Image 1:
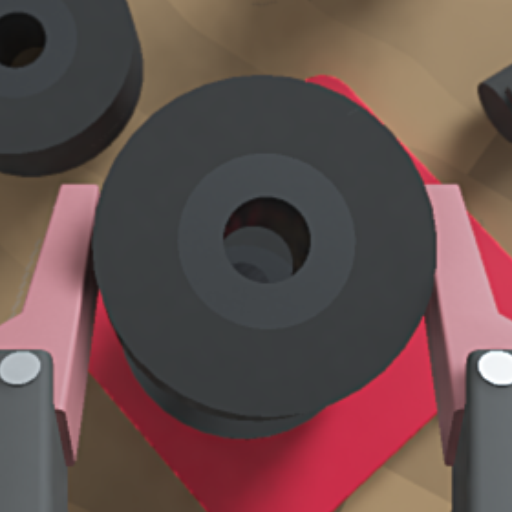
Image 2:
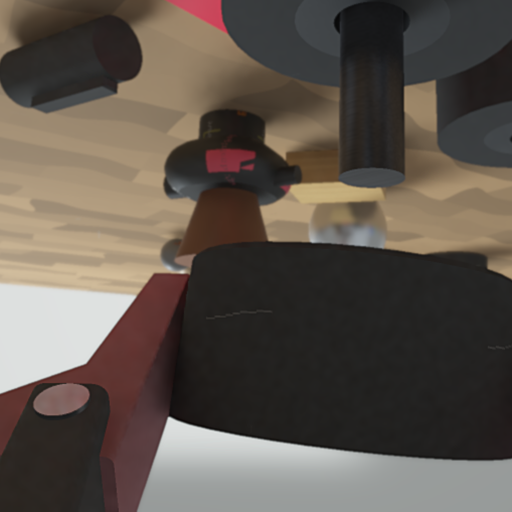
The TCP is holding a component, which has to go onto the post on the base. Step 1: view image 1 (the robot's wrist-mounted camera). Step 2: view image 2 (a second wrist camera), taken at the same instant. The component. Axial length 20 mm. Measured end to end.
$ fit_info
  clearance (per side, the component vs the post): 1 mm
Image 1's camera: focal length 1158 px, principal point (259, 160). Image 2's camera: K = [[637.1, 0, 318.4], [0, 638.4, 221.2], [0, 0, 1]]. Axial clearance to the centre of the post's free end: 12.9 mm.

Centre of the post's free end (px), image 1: (241, 292)
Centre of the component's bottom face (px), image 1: (254, 264)
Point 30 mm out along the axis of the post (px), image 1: (237, 262)
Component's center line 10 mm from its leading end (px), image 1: (260, 252)
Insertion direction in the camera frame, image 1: [0.00, 0.24, 0.97]
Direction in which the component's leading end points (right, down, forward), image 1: [-0.09, 0.24, 0.97]
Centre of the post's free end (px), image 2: (371, 178)
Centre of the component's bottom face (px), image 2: (355, 276)
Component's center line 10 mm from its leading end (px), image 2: (347, 352)
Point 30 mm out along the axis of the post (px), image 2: (371, 411)
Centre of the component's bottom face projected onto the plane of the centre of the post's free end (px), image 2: (355, 183)
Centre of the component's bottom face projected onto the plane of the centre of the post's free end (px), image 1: (254, 277)
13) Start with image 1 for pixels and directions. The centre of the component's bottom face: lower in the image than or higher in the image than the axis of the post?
Higher
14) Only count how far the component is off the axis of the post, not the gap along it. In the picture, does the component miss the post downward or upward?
It misses upward in the picture.
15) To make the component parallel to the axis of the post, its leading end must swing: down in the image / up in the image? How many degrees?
0.5° up
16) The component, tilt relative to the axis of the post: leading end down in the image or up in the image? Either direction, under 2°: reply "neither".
neither
